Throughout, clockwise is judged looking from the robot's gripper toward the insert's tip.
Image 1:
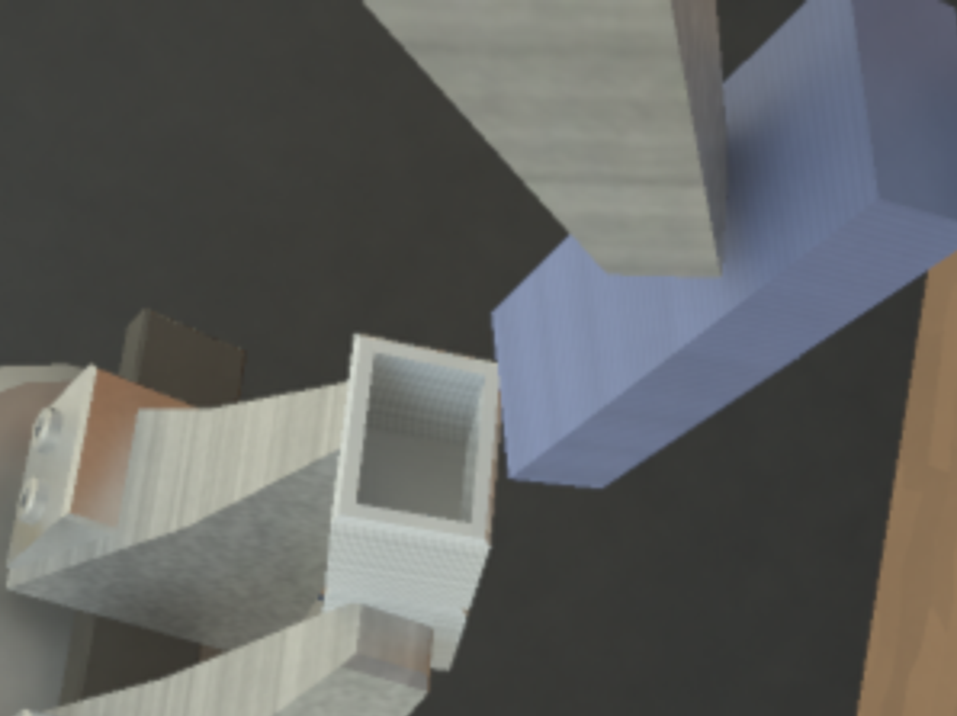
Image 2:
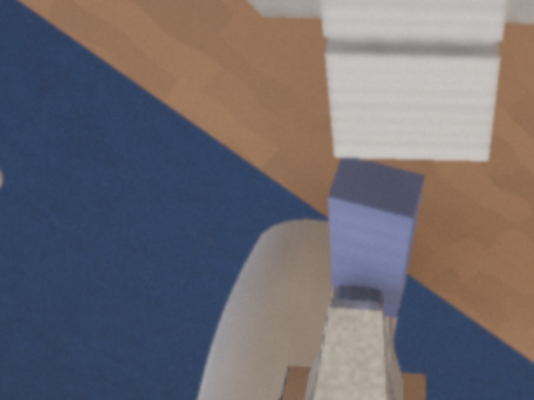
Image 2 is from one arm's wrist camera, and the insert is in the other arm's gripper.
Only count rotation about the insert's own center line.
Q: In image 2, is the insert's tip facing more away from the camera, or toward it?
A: toward
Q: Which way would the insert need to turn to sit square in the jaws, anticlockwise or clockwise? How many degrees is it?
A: 11° clockwise
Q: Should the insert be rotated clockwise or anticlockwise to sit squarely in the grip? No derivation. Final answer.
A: clockwise
